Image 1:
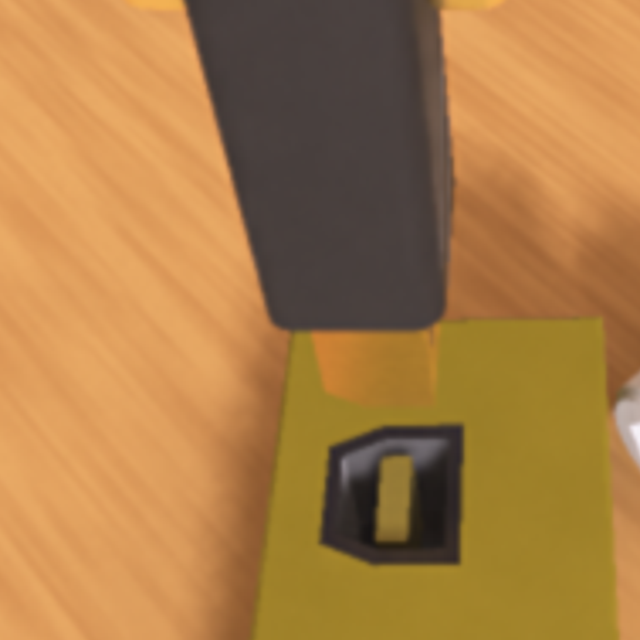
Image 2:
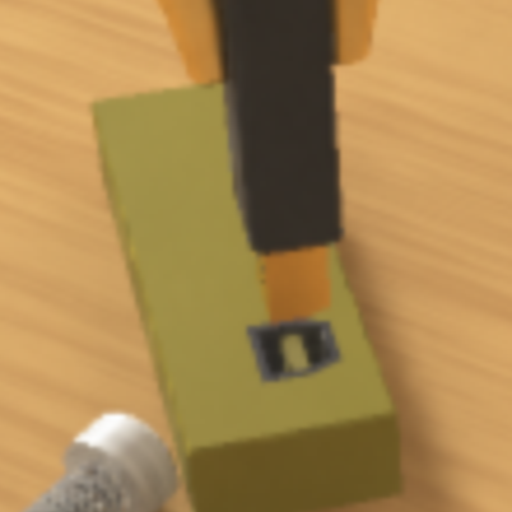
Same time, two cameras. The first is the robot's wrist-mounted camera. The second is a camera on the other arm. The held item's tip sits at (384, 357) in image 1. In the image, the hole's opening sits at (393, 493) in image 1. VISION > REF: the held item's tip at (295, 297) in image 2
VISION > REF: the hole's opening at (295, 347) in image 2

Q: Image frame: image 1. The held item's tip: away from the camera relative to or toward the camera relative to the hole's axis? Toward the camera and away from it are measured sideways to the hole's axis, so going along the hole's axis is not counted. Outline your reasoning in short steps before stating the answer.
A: Image 1: tip at (384, 357), hole at (393, 493)
Image 2: tip at (295, 297), hole at (295, 347)
Let g be the gap along the axis, d the offset away from image 1's camera, and s the offset to the right in image 1
s ≈ 1.1 mm
In image 1 it looks 8.7 mm out along the axis: 0.44 g + 0.9 d - 0.01 s = 8.7
In image 2 it looks 5.7 mm out along the axis: 0.77 g - 0.6 d - 0.24 s = 5.7
Solving: g = 11.1 mm, d = 4.3 mm
Answer: away
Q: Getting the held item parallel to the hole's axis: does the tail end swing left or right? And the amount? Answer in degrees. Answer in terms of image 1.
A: 0°
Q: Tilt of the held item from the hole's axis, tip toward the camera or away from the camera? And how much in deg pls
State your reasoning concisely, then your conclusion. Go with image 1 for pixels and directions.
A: If it were straight, the held item would be seen about 32° from end-on
It's seen about 34° from end-on
Its tail end leans 34 - 32 = 2° away from the camera, so its tip points toward the camera
Answer: toward, 2°
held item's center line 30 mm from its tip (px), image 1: (329, 29)
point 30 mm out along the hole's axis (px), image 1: (344, 247)
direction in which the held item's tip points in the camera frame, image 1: [0.00, 0.70, 0.72]
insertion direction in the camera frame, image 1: [0.00, 0.67, 0.75]
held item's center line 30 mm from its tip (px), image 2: (277, 81)
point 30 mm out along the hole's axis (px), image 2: (275, 138)
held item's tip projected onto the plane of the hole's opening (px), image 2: (301, 371)
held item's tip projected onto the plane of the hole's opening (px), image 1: (398, 436)
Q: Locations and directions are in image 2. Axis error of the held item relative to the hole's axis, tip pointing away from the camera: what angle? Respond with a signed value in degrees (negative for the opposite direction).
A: 2
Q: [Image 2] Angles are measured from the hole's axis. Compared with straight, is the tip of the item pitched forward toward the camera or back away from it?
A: The tip is pitched back away from the camera.
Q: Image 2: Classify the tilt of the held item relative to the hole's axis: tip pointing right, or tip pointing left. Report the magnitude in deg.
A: 0°
